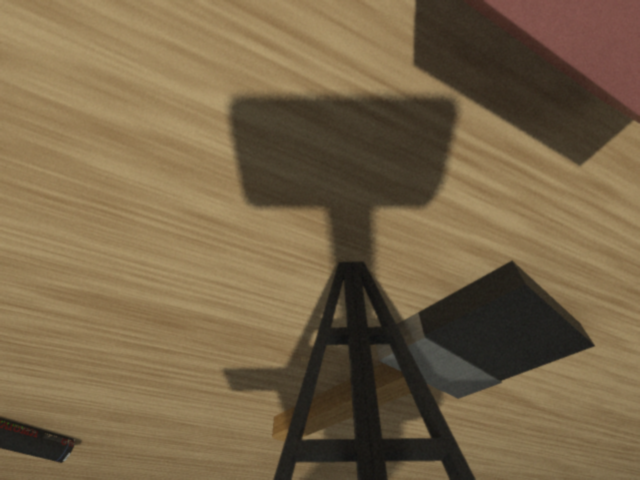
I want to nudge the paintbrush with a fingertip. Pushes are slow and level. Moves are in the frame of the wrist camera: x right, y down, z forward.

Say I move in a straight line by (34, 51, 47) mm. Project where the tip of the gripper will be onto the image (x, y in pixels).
(409, 359)

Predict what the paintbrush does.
It slides along with almost no turn.

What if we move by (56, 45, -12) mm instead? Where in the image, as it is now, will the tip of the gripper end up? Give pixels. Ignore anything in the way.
(520, 401)

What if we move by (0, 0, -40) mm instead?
(365, 277)
